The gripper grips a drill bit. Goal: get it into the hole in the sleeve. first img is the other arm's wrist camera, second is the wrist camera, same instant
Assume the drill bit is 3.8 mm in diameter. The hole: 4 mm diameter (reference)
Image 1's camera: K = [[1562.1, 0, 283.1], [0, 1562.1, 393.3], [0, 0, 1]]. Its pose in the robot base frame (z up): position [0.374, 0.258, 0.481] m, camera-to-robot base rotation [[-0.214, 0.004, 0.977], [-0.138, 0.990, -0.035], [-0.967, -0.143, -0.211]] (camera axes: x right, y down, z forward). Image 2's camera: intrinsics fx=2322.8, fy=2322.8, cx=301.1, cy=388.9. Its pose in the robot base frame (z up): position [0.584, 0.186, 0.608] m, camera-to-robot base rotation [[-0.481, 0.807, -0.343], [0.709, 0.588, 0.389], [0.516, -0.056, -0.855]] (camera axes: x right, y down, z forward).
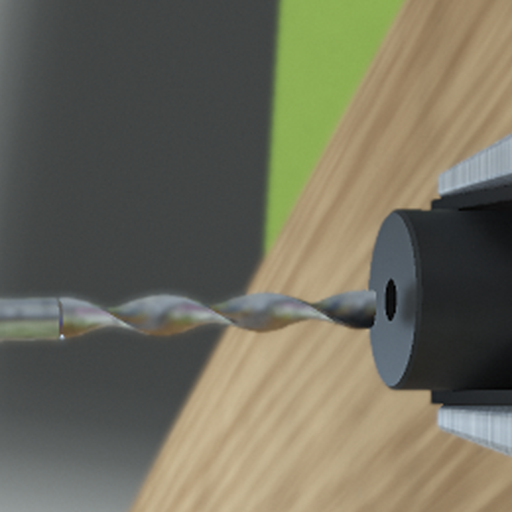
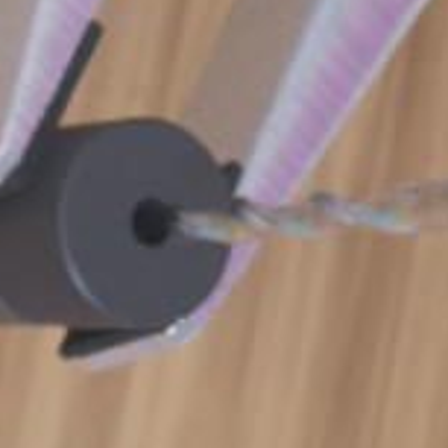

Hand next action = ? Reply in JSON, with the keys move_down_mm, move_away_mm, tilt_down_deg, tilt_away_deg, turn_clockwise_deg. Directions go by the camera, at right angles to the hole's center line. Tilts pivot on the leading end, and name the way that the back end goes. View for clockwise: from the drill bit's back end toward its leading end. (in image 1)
{"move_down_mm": -0.9, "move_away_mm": 0.7, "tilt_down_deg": -2, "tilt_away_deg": 3, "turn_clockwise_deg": 0}
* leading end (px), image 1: (373,309)
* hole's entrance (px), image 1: (390,299)
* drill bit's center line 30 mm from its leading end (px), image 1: (51,318)
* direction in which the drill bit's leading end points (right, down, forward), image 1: [0.96, -0.04, 0.26]
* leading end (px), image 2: (176,223)
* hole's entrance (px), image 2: (151,222)
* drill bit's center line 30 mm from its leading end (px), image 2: (439,205)
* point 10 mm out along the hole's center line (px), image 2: (223,218)
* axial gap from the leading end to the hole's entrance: 1.9 mm
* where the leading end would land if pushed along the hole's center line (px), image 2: (163,224)
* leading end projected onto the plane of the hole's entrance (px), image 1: (392,309)
